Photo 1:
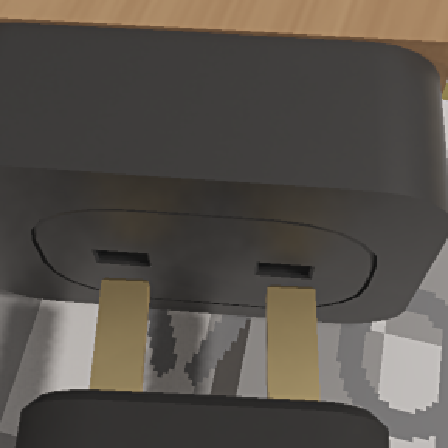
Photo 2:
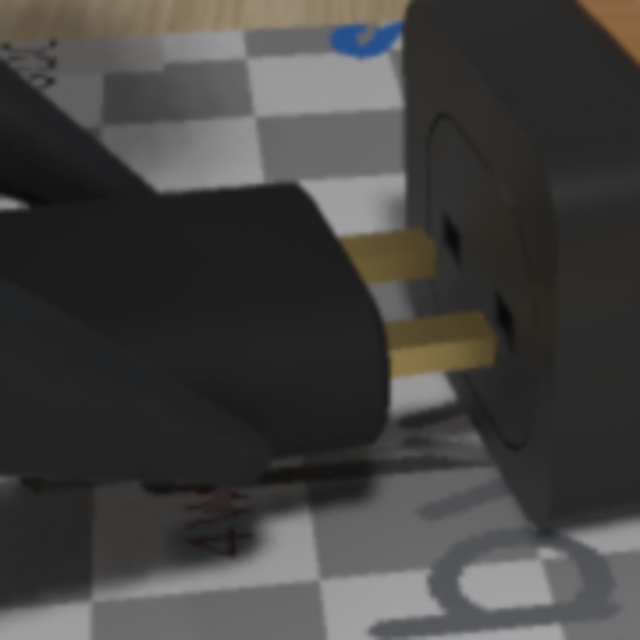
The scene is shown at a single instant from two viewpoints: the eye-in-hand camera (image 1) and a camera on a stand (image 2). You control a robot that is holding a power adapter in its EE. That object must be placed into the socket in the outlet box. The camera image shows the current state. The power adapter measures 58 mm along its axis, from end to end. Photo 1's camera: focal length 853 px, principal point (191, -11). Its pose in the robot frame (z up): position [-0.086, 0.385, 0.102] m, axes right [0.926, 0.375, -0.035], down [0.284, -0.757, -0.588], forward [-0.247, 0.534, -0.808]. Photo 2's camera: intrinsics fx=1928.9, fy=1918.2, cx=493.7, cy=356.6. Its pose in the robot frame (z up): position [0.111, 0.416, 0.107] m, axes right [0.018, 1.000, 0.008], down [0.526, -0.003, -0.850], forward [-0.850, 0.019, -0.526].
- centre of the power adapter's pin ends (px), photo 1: (207, 286)
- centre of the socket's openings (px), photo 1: (202, 264)
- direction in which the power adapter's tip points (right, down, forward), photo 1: [0.05, -0.77, 0.64]
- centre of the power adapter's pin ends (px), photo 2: (460, 292)
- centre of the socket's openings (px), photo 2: (476, 279)
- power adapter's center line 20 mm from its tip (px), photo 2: (307, 311)
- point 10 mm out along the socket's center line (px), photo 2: (401, 290)
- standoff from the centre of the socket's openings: 2.5 mm
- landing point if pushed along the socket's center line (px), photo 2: (479, 289)
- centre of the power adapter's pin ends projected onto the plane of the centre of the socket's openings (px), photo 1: (209, 267)
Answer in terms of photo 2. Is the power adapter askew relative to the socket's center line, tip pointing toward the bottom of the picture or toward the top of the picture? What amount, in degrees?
2° down
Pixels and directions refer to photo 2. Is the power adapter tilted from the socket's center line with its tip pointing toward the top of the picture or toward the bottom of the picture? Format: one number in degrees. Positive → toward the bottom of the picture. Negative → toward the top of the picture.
2
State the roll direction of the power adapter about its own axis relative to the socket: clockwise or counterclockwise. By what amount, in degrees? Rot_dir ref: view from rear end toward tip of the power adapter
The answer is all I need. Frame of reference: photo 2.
2° clockwise
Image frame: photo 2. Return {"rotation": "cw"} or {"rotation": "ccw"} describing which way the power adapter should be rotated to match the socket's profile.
{"rotation": "ccw"}
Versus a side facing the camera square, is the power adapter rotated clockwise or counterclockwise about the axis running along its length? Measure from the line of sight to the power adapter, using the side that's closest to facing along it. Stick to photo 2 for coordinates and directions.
clockwise
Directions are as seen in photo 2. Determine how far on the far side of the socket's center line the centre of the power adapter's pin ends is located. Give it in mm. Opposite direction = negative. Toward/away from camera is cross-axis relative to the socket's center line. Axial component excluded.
-0.2
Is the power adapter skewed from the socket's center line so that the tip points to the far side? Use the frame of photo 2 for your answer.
yes
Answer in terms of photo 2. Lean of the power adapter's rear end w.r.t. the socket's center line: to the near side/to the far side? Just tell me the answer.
near side
